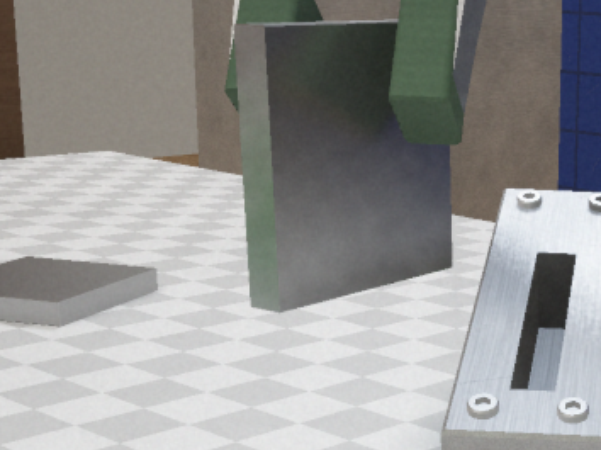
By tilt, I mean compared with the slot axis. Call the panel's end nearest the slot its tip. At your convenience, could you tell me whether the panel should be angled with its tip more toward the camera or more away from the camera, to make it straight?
Away
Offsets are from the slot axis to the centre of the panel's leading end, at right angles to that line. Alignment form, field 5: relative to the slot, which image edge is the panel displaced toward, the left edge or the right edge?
Left edge
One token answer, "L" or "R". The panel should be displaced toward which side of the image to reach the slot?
R
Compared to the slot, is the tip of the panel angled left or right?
Left.
